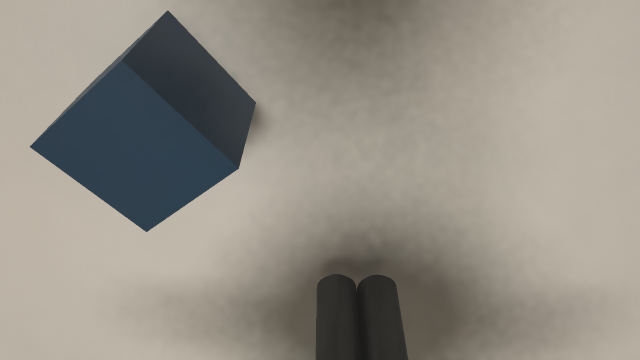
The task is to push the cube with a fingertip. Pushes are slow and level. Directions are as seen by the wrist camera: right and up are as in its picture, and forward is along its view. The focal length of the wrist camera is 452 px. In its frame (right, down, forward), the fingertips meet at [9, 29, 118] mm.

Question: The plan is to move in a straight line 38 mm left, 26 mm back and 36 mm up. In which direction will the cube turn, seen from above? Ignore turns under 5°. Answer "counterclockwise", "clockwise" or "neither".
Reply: clockwise
